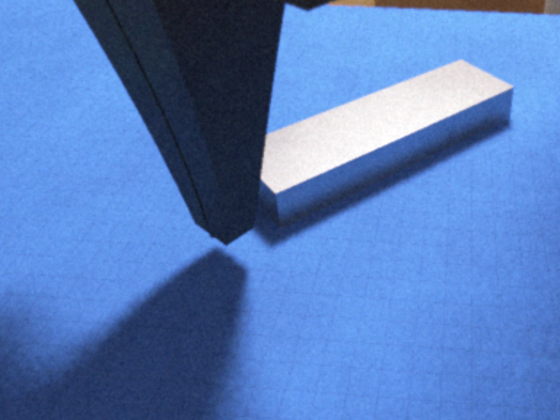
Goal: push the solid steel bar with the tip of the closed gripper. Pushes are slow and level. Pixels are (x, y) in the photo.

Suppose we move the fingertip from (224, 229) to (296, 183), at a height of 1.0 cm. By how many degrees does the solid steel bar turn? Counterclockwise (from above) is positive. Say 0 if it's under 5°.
0
